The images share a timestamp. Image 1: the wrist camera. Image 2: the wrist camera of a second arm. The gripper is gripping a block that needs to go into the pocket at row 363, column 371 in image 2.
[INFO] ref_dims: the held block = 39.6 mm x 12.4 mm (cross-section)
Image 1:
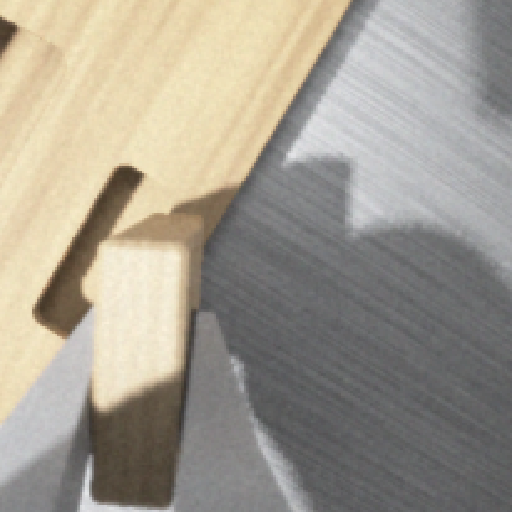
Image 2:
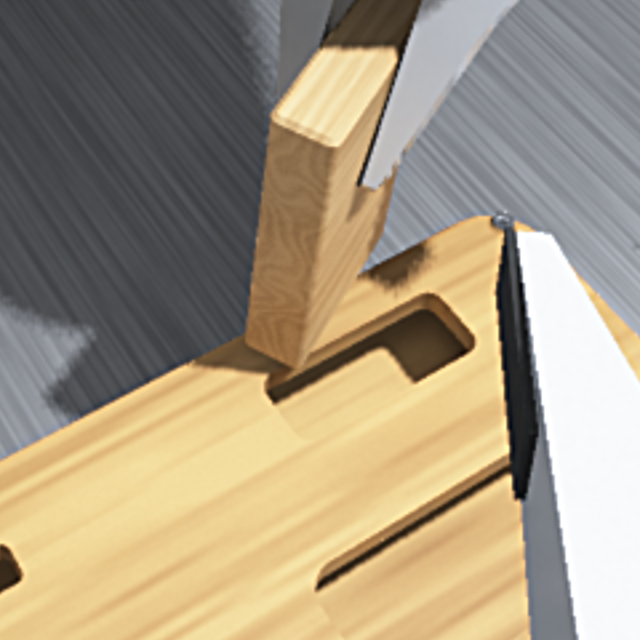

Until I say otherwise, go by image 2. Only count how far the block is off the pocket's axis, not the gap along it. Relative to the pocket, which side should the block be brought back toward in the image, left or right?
Right
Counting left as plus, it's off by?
13.8 mm
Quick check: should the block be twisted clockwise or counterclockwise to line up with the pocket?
clockwise
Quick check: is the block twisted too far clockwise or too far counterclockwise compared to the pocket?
counterclockwise
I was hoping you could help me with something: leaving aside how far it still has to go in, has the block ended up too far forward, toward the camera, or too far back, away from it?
back
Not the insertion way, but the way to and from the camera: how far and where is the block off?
13.0 mm too far from the camera
